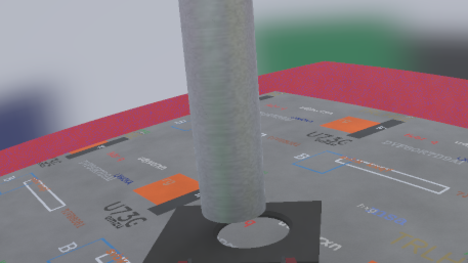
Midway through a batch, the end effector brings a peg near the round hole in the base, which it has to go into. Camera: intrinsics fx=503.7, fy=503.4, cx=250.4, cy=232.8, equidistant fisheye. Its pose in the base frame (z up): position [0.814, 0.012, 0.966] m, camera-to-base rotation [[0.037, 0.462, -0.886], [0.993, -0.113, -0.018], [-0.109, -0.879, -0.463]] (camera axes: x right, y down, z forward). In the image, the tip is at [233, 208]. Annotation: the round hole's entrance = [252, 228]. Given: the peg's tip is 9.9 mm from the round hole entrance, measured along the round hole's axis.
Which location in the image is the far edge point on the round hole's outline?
[250, 212]
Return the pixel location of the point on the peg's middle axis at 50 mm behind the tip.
[223, 96]
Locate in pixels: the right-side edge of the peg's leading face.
[265, 205]
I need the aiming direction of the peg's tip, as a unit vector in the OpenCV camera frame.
[0.07, 0.87, 0.48]
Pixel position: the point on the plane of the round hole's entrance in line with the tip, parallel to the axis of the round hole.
[236, 228]
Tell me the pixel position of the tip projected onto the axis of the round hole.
[250, 207]
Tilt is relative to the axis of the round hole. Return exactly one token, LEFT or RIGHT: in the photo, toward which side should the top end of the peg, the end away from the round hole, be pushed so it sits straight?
LEFT
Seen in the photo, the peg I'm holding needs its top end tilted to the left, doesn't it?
Yes
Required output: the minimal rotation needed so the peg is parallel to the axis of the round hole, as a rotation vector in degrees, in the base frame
[2, -1, 0]
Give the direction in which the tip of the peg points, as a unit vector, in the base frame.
[-0.02, -0.04, -1.00]
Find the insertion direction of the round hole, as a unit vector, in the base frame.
[0.00, 0.00, -1.00]
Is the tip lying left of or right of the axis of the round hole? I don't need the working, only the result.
left
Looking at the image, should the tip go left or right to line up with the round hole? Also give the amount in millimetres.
right, 7 mm
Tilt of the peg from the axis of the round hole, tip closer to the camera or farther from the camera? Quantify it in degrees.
farther, 1.3°
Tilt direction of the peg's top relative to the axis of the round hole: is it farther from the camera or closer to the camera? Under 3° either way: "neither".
neither
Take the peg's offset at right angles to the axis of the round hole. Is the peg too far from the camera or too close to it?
Too far from the camera, by 2 mm.
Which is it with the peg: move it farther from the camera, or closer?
Move it closer to the camera, 2 mm.
